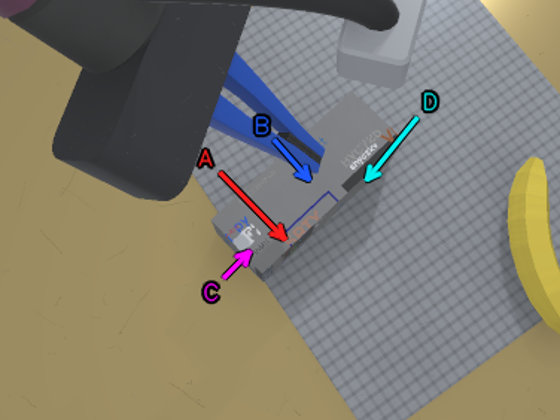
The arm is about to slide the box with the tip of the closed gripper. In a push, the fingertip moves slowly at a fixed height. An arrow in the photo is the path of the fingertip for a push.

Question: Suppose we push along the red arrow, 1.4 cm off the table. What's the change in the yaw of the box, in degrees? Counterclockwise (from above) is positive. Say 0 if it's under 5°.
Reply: 30
